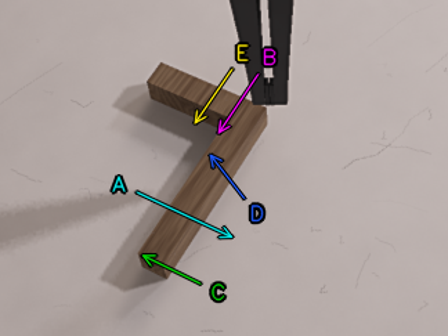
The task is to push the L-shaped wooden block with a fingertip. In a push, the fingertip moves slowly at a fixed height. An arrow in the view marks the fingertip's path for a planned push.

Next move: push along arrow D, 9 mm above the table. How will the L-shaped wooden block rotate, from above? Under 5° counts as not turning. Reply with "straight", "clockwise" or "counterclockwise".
straight
